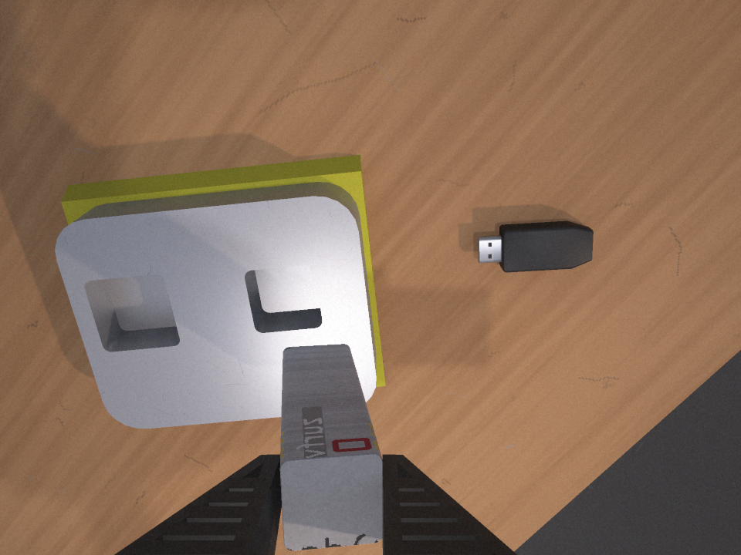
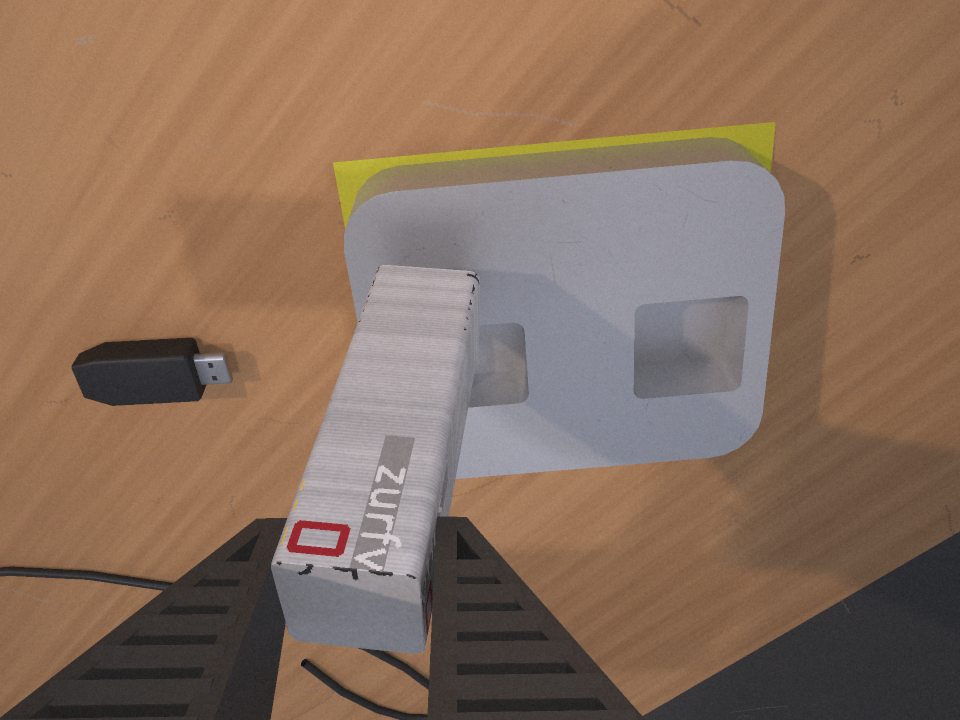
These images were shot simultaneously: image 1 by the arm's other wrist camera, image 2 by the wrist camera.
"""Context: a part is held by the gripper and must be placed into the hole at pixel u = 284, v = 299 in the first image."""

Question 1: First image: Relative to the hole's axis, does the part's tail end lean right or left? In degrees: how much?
Right, 5°
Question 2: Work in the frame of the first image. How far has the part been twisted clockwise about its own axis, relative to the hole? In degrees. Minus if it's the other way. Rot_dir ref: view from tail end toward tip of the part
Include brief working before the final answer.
Across its tip, its midline runs from (284, 378) to (350, 374)
Matched to the hole, that would run from (284, 382) to (350, 371)
So it's rolled about 6° clockwise
Answer: 6
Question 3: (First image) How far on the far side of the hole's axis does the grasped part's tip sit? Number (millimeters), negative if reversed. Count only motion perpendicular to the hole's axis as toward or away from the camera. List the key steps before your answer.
The first image: tip at (317, 376), hole at (284, 299)
The second image: tip at (429, 309), hole at (479, 367)
Let g be the gap along the axis, d the offset away from the first image's camera, and s the offset to the right in the first image
s ≈ 13.9 mm
In the first image it looks 18.0 mm out along the axis: 0.44 g + 0.89 d - 0.08 s = 18.0
In the second image it looks -11.1 mm out along the axis: 0.53 g - 0.82 d - 0.24 s = -11.1
Solving: g = 10.5 mm, d = 16.3 mm
Answer: 16.3
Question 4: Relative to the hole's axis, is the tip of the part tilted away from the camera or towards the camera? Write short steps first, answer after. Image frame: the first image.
Tip at (317, 376)
50 mm back along its center line: (328, 466)
If it were straight, that would be at (298, 505)
The difference has a component of 39.2 px towards the camera
At about 3.84 px/mm, that's 39.2 / 3.84 = 10.2 mm
Its tail end leans asin(10.2 / 50) = 12° that way, so its tip points away from the camera
Answer: Away
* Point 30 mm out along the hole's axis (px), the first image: (267, 352)
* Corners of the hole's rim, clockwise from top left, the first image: (243, 271), (313, 264), (323, 327), (255, 333)
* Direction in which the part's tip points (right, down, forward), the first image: [-0.13, -0.22, 0.97]
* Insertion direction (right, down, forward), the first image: [0.00, -0.40, 0.92]
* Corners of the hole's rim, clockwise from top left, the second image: (426, 330), (523, 321), (529, 402), (437, 410)
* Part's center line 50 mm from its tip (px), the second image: (372, 527)
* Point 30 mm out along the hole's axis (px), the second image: (482, 456)
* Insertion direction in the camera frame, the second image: [-0.03, -0.52, 0.85]
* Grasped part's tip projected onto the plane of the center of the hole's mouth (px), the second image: (431, 284)
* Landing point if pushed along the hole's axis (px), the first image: (320, 358)
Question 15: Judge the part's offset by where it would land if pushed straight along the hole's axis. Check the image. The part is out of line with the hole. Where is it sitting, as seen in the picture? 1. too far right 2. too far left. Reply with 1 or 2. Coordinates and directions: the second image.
2
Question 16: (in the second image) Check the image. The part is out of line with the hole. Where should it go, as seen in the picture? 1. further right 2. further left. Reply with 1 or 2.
1
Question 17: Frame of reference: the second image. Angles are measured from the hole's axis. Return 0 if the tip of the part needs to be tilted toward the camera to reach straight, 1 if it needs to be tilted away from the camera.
1
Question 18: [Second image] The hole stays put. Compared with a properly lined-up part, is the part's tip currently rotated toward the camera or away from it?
The tip is rotated 10° toward the camera.
